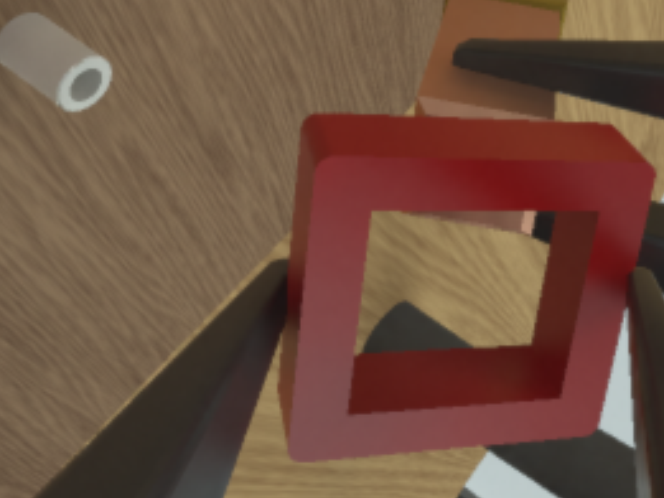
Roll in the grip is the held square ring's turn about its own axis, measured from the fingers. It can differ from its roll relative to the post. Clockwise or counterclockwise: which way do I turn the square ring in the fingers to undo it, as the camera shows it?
counterclockwise
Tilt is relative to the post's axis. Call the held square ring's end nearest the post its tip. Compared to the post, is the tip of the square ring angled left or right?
Left.
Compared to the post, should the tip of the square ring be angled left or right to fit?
Right.
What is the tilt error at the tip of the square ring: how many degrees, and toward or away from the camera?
6° away from the camera
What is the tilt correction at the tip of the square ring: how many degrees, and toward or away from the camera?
6° toward the camera
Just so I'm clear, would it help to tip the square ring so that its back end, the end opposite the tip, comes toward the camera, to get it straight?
No
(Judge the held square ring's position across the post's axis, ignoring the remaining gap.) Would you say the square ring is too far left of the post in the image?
Yes
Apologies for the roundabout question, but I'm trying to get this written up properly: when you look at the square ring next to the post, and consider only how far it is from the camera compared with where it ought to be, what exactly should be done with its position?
Move it closer to the camera
